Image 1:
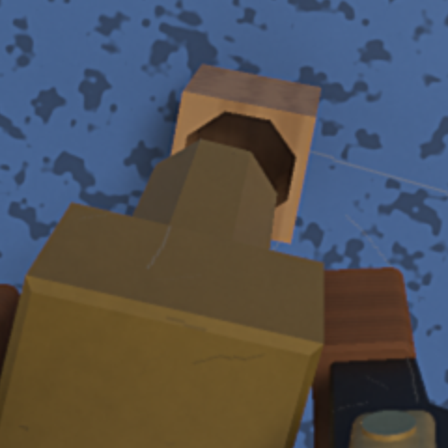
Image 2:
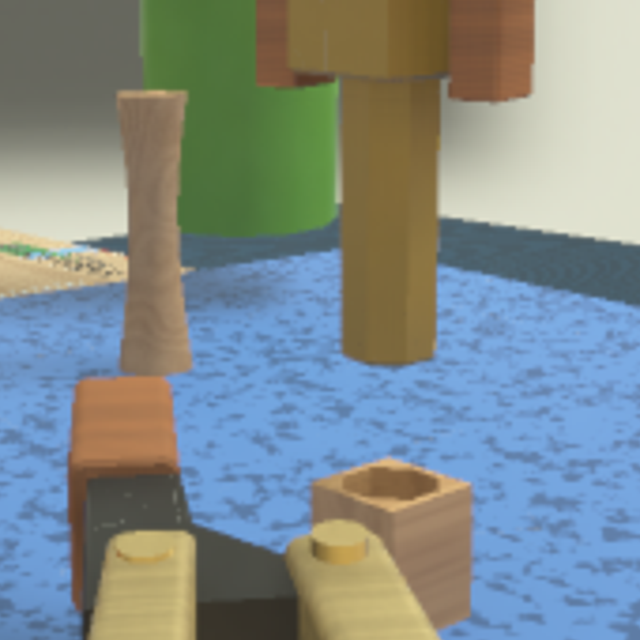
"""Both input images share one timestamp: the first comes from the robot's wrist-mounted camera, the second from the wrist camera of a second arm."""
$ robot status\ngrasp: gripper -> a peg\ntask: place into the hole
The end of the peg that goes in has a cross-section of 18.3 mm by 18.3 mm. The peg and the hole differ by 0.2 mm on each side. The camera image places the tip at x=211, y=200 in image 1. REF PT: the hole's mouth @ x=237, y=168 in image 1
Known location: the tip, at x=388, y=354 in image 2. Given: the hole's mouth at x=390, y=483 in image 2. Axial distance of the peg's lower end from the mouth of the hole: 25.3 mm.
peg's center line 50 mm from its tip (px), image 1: x=174, y=328
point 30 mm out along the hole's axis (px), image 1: x=218, y=217
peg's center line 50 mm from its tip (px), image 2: x=391, y=99
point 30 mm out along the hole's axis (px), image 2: x=391, y=333
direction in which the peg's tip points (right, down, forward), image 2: [0.00, 0.99, 0.17]
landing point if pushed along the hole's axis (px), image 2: x=387, y=479
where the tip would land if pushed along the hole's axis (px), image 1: x=228, y=160
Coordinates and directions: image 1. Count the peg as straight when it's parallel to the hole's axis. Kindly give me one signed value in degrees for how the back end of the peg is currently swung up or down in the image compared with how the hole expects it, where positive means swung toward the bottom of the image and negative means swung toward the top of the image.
+2°
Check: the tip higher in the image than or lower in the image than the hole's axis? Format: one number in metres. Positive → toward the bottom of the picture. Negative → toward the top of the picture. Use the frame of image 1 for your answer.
-0.0014
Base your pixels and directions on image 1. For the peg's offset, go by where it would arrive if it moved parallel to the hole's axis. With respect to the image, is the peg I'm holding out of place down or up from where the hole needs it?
up
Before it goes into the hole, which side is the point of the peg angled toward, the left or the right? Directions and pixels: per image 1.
It's angled toward the left.
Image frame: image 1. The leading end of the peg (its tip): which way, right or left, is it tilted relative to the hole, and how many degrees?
Left, 2°
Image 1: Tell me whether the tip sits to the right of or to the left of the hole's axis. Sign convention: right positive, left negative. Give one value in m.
-0.0015
